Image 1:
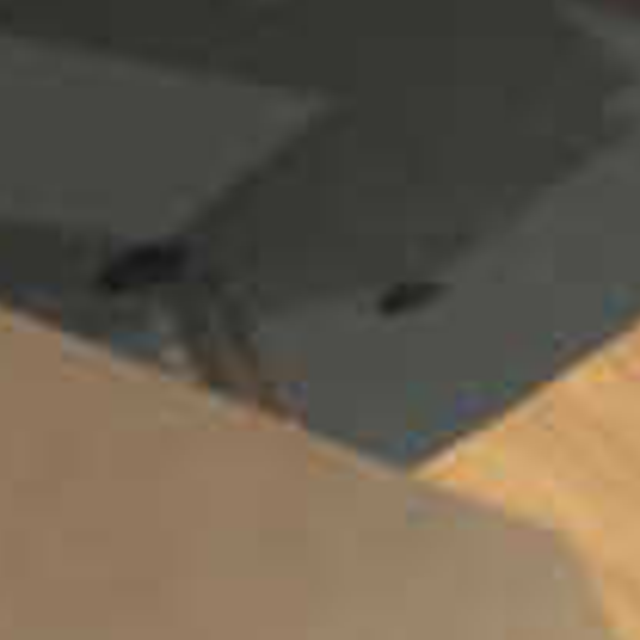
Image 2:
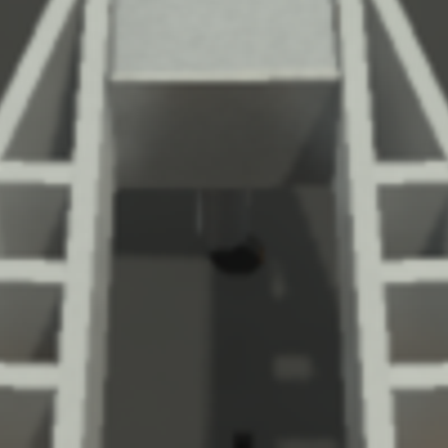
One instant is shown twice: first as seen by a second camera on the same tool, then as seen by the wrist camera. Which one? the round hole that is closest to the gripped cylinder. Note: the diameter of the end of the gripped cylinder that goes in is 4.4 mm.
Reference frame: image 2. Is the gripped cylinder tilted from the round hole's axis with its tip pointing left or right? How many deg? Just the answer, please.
5° right

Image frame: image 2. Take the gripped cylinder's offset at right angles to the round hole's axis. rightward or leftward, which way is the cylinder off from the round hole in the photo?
leftward

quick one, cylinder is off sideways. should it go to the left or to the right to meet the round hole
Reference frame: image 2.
to the right
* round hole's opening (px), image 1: [142, 268]
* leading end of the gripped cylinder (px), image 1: [186, 292]
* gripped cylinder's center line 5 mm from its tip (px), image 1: [224, 378]
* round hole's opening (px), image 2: [236, 253]
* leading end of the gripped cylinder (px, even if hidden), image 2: [223, 231]
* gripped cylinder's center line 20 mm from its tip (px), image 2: [223, 102]
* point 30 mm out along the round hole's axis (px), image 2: [276, 56]
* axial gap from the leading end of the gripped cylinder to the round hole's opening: 2.0 mm
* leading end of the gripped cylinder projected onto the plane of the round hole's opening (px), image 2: [221, 243]
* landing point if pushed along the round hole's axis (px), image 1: [174, 256]

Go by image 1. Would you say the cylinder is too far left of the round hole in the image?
No
